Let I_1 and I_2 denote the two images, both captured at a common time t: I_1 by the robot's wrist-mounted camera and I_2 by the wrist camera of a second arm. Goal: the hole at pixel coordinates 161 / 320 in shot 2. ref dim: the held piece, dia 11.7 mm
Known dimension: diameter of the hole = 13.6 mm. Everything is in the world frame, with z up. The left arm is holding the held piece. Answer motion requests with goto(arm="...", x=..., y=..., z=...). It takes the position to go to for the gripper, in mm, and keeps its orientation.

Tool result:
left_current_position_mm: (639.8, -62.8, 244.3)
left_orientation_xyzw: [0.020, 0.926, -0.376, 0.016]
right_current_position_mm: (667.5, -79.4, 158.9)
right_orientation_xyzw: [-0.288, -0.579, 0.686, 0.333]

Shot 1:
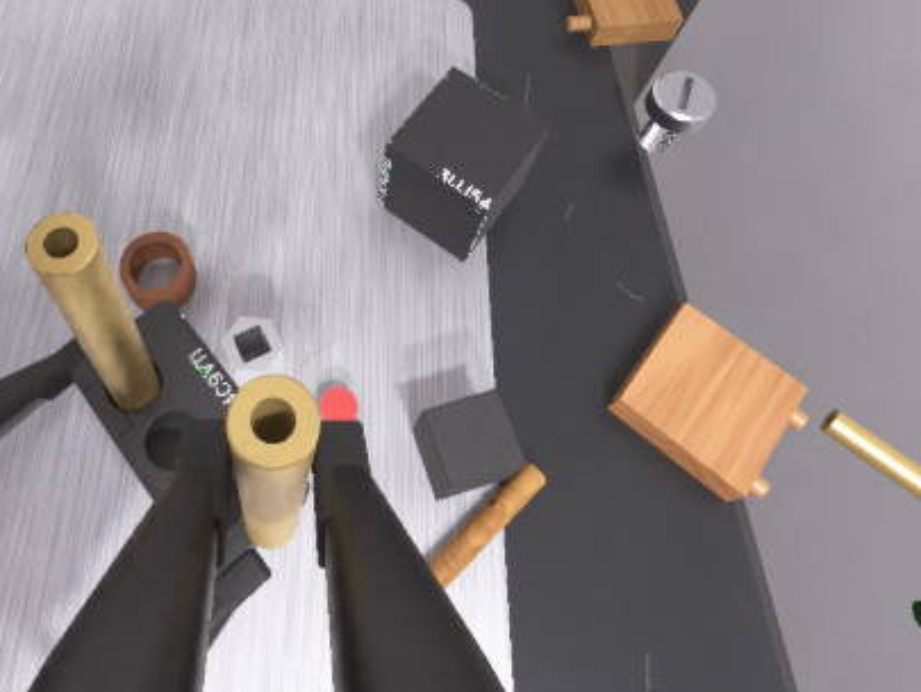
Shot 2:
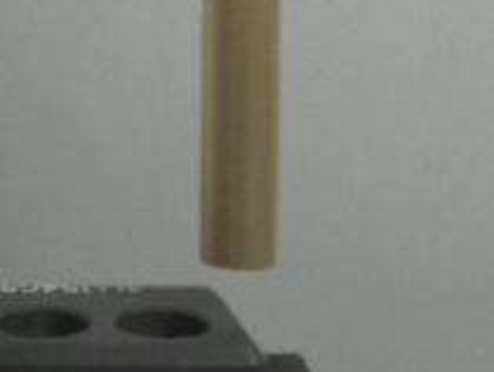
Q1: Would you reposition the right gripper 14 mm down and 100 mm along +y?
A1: goto(arm="right", x=667.5, y=20.6, z=144.9)
